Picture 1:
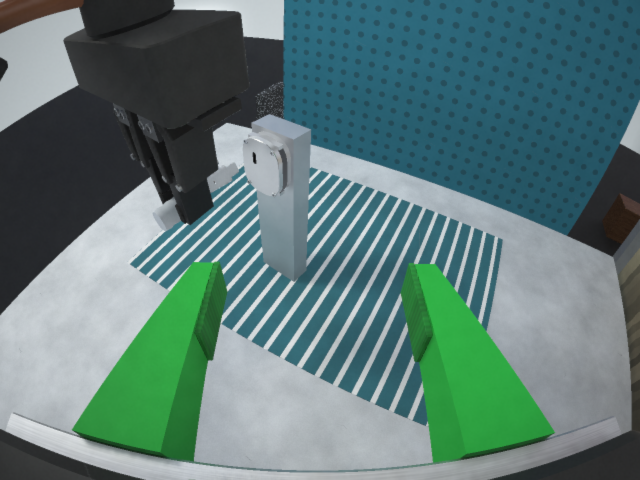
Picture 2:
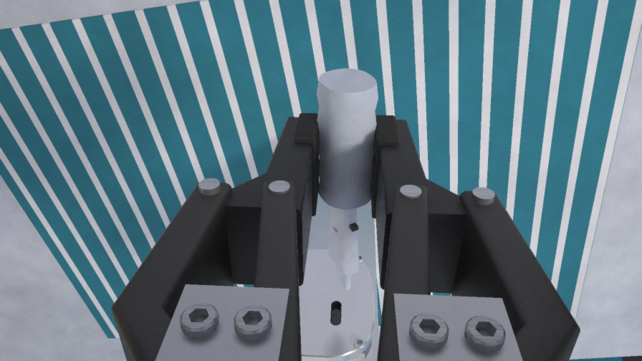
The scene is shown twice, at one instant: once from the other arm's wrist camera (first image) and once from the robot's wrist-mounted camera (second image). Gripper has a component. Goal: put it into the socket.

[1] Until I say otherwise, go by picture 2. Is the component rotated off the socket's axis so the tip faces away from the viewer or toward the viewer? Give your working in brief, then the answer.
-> If it were straight, the component would be seen about 41° from end-on
It's seen about 44° from end-on
Its tail end leans 44 - 41 = 3° away from the viewer, so its tip points toward the viewer
Answer: toward

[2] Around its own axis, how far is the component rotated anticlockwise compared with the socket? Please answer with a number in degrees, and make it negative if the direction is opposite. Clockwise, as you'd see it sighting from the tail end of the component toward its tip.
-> 29

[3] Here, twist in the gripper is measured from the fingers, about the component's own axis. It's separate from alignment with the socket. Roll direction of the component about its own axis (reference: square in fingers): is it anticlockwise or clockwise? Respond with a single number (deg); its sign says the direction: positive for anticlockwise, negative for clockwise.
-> 29
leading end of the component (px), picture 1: [236, 166]
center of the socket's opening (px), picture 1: [254, 158]
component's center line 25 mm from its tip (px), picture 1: [211, 183]
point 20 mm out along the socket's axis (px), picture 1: [235, 169]
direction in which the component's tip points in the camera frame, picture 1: [0.59, -0.59, 0.54]
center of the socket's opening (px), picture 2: [336, 312]
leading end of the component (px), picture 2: [342, 281]
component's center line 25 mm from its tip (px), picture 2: [344, 224]
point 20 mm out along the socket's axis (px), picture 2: [336, 275]
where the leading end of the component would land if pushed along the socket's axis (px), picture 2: [341, 313]
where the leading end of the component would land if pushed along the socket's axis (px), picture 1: [252, 157]
